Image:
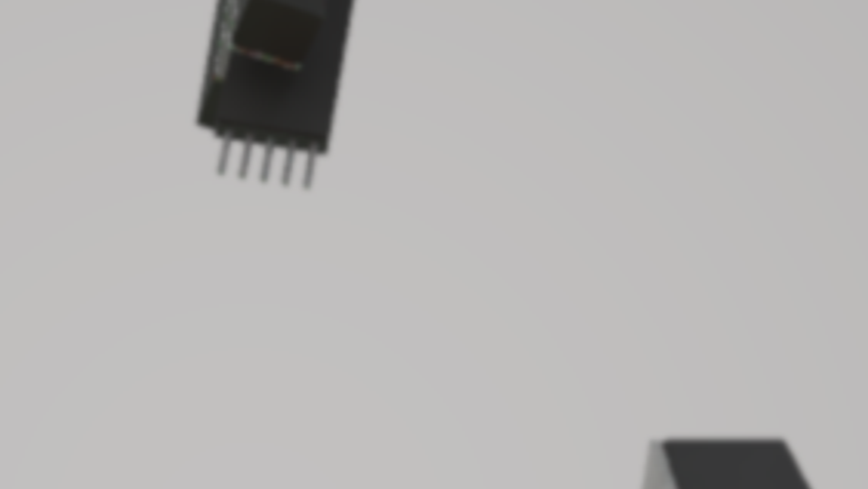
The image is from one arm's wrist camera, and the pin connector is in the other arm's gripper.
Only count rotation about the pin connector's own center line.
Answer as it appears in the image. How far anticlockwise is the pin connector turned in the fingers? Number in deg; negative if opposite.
14
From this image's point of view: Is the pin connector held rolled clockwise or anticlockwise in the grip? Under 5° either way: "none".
anticlockwise
